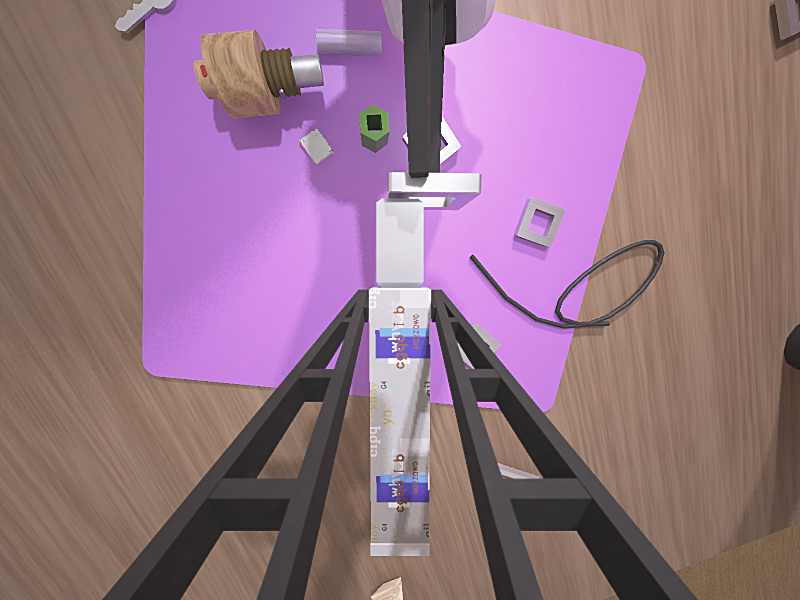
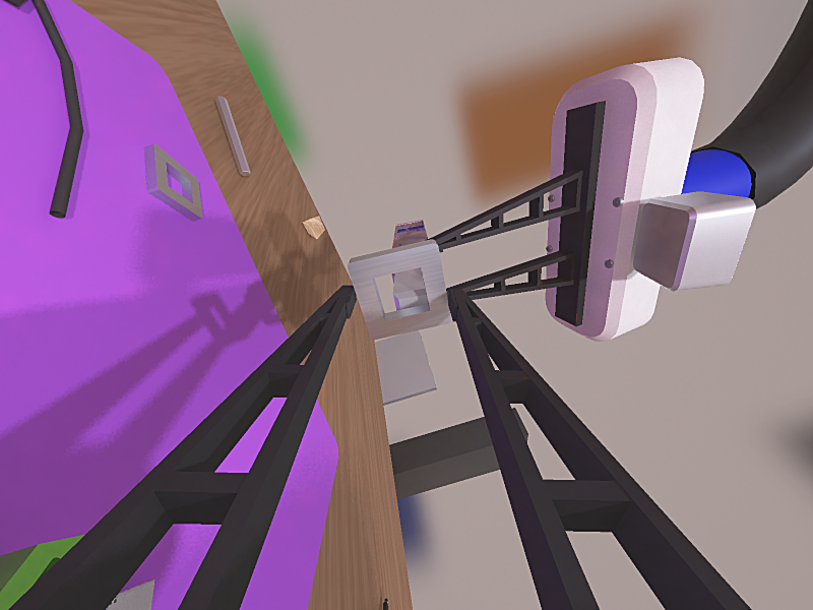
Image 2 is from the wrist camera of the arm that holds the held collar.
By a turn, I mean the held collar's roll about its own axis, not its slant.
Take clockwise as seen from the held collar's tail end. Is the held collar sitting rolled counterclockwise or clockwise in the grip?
Counterclockwise

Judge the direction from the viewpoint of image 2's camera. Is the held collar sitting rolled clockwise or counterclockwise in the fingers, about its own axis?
Counterclockwise

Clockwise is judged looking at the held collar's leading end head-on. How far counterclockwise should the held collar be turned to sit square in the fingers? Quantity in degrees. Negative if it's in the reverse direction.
15

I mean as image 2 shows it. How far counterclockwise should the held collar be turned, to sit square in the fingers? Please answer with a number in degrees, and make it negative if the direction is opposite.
-15
